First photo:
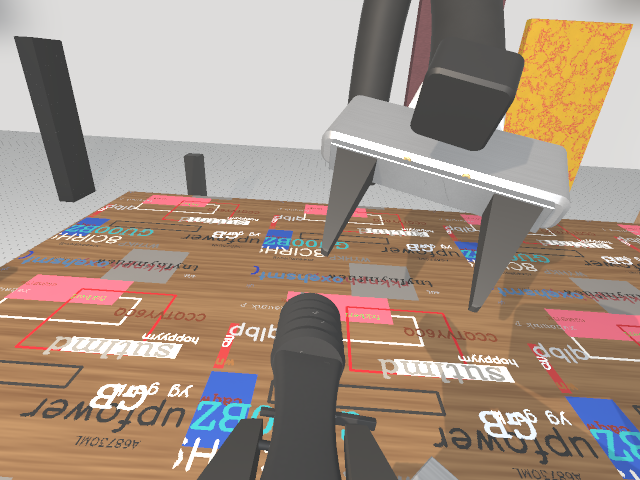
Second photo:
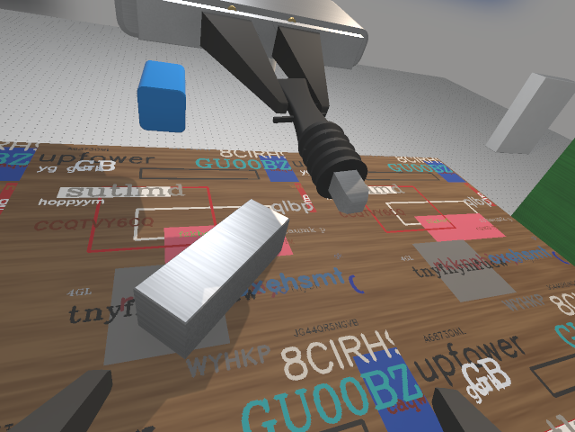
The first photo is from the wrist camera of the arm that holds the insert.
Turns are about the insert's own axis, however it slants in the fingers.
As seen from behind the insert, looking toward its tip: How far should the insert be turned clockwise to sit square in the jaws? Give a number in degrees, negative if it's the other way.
-8
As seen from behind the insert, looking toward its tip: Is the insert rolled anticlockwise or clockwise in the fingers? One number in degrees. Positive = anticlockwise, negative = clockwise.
-8
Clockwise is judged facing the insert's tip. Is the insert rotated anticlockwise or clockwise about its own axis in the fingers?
Anticlockwise
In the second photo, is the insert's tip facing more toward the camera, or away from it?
Toward
